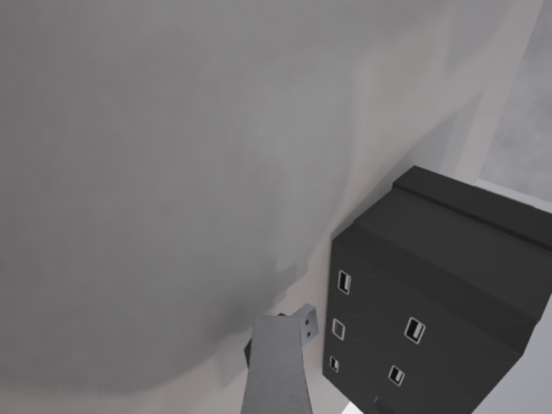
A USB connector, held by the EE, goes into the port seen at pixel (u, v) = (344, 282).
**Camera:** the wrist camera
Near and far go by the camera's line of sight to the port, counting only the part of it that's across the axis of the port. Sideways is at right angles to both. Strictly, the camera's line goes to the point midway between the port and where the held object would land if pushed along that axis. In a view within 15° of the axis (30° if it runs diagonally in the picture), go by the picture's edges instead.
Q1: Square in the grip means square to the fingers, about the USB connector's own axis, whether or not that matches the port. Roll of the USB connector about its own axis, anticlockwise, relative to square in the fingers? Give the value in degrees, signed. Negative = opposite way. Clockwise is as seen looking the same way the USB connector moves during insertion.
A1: 15
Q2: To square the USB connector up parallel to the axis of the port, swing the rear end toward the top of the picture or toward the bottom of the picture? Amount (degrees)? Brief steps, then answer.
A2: Leading end at (313, 317)
10 mm back along its center line: (295, 332)
If it were straight, that would be at (295, 335)
The difference has a component of 1.8 px toward the top of the picture
At about 2.91 px/mm, that's 1.8 / 2.91 = 0.6 mm
Its rear end leans asin(0.6 / 10) = 3° that way, so its leading end points toward the bottom of the picture
Answer: 3 degrees down
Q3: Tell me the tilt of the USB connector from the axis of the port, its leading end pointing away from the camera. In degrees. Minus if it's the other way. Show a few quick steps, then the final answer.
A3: If it were straight, the USB connector would be seen about 66° from end-on
It's seen about 56° from end-on
Its rear end leans 66 - 56 = 10° nearer to the camera, so its leading end points further from the camera
Answer: 10
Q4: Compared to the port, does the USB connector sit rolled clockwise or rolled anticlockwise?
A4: anticlockwise
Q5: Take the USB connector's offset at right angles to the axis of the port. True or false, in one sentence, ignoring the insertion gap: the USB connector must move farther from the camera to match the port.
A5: True, it must move farther from the camera.
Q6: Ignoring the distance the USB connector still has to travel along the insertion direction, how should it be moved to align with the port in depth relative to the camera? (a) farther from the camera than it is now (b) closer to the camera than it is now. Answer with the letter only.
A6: a
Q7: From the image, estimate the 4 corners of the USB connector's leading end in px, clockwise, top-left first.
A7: (306, 302), (315, 306), (319, 333), (310, 328)
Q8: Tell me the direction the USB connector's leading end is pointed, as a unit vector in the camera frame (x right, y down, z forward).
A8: [0.71, -0.30, 0.64]
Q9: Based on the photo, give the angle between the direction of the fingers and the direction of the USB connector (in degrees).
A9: 45
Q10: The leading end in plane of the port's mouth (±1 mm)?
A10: no
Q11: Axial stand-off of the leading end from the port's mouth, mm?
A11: 29.5 mm
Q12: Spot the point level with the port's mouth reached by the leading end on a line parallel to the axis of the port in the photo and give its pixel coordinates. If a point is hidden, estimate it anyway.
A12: (358, 273)
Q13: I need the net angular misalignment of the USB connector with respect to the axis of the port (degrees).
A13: 11
